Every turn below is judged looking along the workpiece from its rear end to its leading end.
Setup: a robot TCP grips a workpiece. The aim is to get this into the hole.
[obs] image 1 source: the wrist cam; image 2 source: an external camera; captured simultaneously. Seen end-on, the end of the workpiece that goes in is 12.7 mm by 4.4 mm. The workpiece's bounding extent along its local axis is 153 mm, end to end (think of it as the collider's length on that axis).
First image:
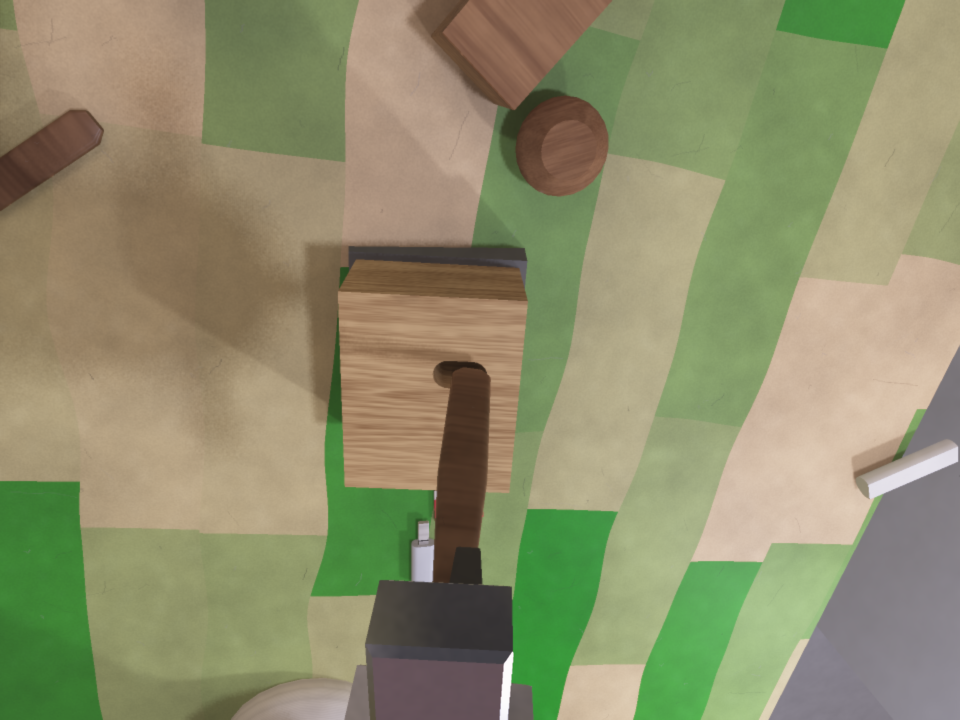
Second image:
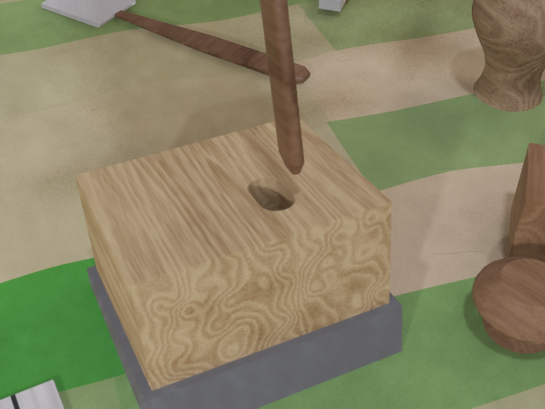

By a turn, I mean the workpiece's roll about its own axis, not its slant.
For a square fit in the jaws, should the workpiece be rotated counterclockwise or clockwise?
Counterclockwise
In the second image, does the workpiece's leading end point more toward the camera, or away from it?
Away
